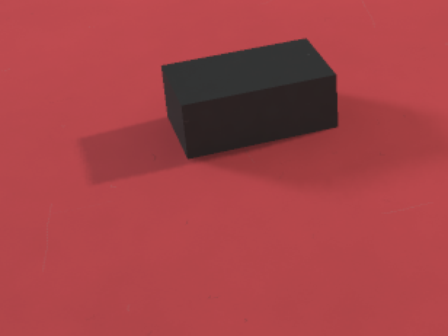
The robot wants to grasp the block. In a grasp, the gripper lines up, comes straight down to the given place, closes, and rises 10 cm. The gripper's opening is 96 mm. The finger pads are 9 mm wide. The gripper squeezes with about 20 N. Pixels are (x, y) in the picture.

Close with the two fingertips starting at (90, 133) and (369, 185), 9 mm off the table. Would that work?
No
